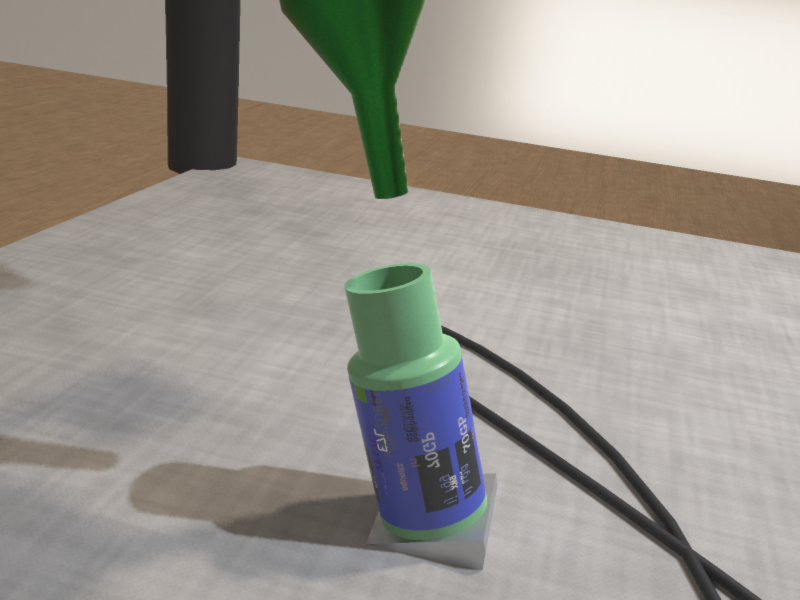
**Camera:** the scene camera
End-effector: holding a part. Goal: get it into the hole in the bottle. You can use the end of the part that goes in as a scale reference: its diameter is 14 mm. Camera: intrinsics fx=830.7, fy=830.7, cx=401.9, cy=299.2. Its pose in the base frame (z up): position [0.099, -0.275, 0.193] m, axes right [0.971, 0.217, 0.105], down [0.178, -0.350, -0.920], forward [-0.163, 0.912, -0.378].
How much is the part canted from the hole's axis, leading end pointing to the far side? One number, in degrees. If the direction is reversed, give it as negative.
+2

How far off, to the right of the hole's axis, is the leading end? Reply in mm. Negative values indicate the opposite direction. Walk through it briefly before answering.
Leading end at (391, 194), hole at (387, 277)
Gap along the axis ≈ 25.2 mm
Pushed straight in, it lands at (405, 266)
Its miss has a component of 19.9 px right
Scale that way ≈ 3.01 px/mm
Offset = 19.9 / 3.01 = 6.6 mm
Final answer: +6.6

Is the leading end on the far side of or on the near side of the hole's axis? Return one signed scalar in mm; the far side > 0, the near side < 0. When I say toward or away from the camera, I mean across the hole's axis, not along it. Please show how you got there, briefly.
Leading end at (391, 194), hole at (387, 277)
Gap along the axis ≈ 25.2 mm
Pushed straight in, it lands at (405, 266)
Its miss has a component of 7.1 px to the far side
Scale that way ≈ 0.86 px/mm
Offset = 7.1 / 0.86 = 8.3 mm
Final answer: +8.3

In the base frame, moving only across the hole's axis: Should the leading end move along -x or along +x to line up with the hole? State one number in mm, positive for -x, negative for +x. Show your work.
Move right ≈ -6.6 mm, along [0.92, 0.28, 0.28]
Move to the far side ≈ -8.2 mm, along [-0.27, 0.96, -0.08]
x: -6.6 × 0.92 + -8.2 × -0.27 = -3.9 mm
Final answer: +3.9

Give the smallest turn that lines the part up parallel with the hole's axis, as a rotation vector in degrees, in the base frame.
[-1, -1, 0]

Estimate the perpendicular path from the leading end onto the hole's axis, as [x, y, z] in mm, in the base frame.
[-3.9, -9.7, -1.2]

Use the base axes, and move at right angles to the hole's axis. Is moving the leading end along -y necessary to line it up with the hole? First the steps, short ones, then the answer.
Move right ≈ -6.6 mm, along [0.92, 0.28, 0.28]
Move to the far side ≈ -8.2 mm, along [-0.27, 0.96, -0.08]
y: -6.6 × 0.28 + -8.2 × 0.96 = -9.7 mm
Final answer: yes
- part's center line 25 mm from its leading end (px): (378, 117)
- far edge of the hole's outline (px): (385, 267)
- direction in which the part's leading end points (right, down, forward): [0.17, 0.92, 0.35]
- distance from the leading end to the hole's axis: 10.5 mm
